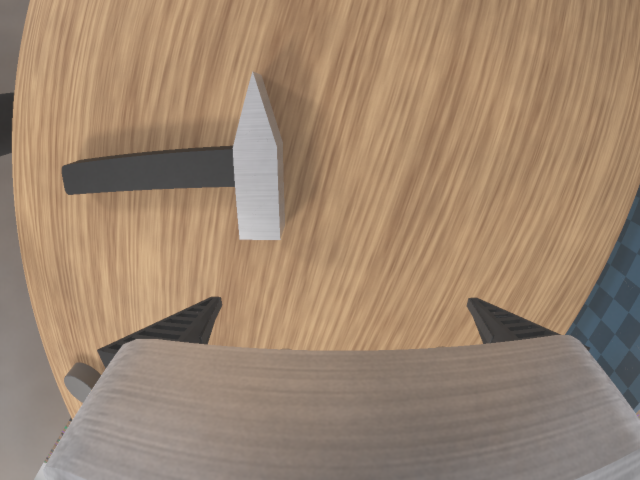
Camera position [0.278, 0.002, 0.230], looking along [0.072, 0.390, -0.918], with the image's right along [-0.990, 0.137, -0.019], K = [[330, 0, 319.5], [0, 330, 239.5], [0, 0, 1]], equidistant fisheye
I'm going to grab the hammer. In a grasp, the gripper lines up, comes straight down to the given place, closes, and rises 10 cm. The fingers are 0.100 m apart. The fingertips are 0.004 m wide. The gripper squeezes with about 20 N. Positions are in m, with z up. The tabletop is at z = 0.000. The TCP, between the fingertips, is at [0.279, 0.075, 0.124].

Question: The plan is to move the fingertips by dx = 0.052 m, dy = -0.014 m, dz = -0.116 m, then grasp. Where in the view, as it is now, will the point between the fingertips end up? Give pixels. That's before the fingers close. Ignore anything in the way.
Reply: [262, 201]

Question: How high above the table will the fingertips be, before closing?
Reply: 0.008 m

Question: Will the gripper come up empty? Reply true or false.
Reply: false

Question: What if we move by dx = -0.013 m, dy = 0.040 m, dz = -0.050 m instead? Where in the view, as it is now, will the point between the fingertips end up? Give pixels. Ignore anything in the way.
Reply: [371, 310]

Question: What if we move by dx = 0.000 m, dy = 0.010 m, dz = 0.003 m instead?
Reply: [350, 330]

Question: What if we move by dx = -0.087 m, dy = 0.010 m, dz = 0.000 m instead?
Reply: [539, 292]

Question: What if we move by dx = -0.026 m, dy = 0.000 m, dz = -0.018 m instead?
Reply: [403, 274]

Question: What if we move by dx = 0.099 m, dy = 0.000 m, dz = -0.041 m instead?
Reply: [165, 276]

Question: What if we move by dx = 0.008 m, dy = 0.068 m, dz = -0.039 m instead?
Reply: [341, 360]

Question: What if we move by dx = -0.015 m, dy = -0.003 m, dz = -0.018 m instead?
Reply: [379, 271]
